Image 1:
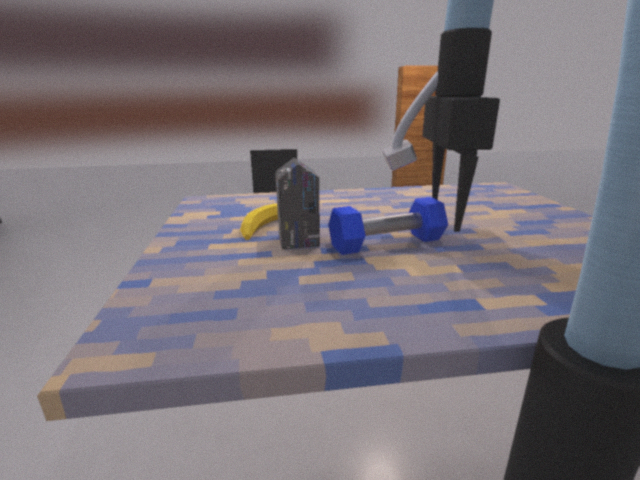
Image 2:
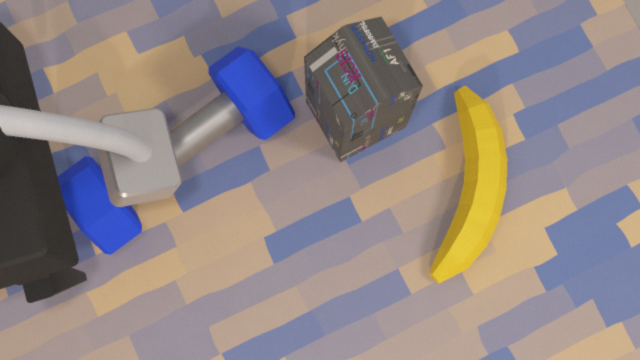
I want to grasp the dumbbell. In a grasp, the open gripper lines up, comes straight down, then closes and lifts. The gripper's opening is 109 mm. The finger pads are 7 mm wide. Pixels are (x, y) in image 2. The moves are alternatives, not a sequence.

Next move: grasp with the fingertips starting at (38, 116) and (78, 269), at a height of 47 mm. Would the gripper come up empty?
Yes.

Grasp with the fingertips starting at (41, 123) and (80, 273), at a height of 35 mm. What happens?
It slips out as the fingers close.

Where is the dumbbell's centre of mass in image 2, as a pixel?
(175, 148)

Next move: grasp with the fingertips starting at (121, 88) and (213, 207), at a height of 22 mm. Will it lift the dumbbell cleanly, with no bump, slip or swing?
Yes
